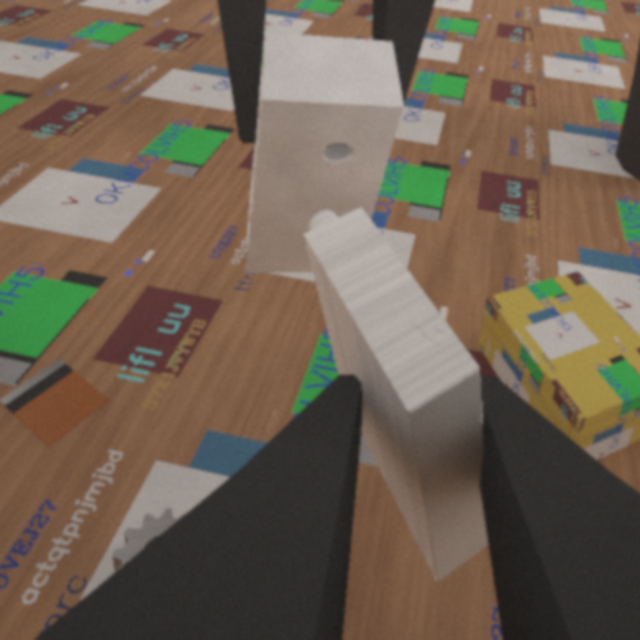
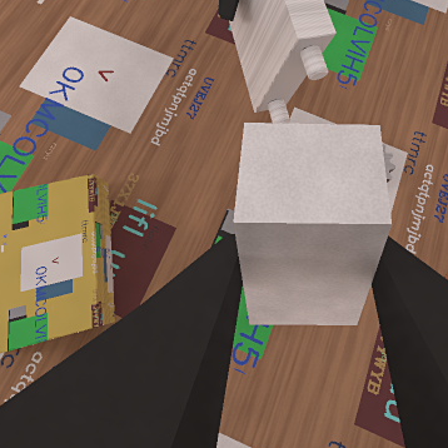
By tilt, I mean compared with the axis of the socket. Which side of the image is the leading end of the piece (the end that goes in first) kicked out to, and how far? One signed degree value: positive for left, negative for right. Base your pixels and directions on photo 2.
-18°

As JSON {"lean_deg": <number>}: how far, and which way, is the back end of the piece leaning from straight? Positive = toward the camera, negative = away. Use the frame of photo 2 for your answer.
{"lean_deg": 17}

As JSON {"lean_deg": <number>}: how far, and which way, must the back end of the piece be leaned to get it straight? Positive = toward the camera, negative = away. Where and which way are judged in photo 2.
{"lean_deg": -17}

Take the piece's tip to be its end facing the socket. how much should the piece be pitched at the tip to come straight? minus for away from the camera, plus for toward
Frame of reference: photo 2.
+17°

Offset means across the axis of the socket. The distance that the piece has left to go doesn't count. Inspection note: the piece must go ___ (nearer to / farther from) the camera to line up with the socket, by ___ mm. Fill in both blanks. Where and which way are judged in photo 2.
Farther from, 8.1 mm

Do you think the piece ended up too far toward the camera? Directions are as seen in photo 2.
Yes

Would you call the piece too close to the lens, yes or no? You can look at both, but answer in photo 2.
Yes
